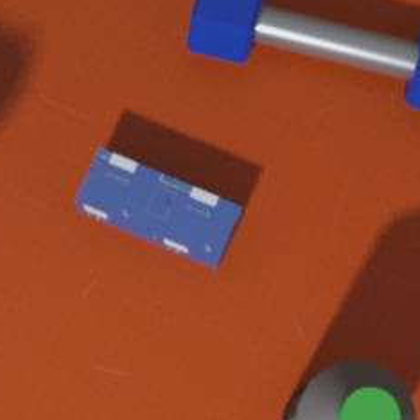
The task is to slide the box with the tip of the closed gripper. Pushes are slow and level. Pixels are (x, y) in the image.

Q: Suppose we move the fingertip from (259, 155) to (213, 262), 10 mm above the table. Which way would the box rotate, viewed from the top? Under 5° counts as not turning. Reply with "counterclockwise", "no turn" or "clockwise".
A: clockwise

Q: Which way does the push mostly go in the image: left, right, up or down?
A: down
